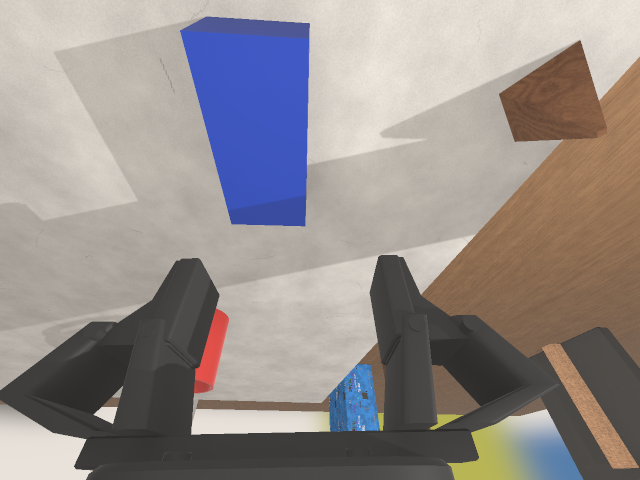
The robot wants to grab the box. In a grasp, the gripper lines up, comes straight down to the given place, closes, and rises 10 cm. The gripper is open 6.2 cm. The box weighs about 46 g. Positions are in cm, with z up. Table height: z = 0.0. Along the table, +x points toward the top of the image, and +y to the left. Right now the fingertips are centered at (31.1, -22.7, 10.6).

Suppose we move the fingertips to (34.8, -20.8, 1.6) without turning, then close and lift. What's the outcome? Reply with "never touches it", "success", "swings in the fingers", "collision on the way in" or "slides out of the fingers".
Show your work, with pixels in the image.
Open fingertips: (199, 93) and (320, 91)
Their height above the table: 1.6 cm
Way in: clear.
The fingers overlap it by 2.0 cm from their tips.
Width at the pads: 5.0 cm
Once gripped, the pads press on it head-on.
Weight: about 46 g
Center of mass: (264, 139), 2.4 cm horizontally from the middle of where it's gripped
The pads can hold that.
Answer: success

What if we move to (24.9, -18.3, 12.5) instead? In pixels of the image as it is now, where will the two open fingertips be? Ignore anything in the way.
(152, 382) and (275, 379)

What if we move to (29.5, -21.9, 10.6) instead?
(204, 299) and (349, 297)

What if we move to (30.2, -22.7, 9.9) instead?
(222, 275) and (367, 273)

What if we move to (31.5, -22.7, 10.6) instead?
(208, 270) and (375, 267)

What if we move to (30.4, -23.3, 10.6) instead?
(231, 287) and (385, 285)

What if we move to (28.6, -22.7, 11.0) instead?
(226, 317) and (366, 314)

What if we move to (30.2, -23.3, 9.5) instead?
(238, 269) and (380, 267)

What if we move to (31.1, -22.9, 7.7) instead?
(233, 225) and (368, 223)
